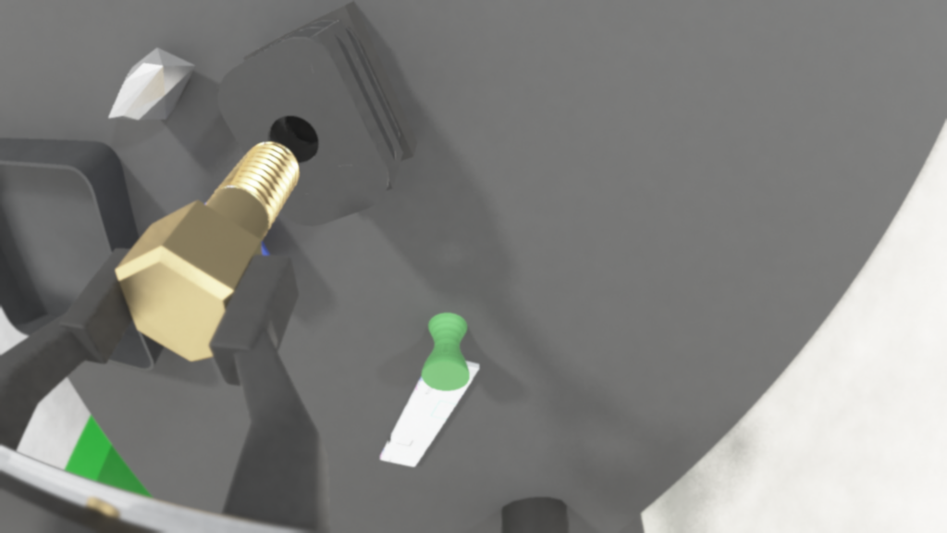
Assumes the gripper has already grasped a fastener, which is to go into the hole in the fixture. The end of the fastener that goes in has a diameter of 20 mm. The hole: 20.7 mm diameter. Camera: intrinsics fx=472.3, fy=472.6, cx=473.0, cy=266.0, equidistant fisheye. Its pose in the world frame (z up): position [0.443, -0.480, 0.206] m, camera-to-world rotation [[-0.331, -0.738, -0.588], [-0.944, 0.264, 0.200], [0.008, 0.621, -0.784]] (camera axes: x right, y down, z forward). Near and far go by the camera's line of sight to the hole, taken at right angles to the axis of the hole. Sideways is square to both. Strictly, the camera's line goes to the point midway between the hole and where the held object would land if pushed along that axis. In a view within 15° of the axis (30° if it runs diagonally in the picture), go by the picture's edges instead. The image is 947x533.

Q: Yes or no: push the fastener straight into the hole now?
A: Yes. It's lined up and straight, so guide it straight in.

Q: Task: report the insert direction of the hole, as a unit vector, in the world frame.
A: [0.00, 0.00, -1.00]

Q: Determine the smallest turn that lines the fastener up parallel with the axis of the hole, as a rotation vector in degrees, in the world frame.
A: [0, 0, 0]

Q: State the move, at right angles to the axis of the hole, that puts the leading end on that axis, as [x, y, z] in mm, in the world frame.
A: [0.0, 0.0, 0.0]
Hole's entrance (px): (292, 141)
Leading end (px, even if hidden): (272, 167)
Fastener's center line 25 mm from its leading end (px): (245, 206)
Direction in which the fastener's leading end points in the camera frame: [-0.01, -0.62, 0.78]
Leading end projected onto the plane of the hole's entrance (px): (292, 141)
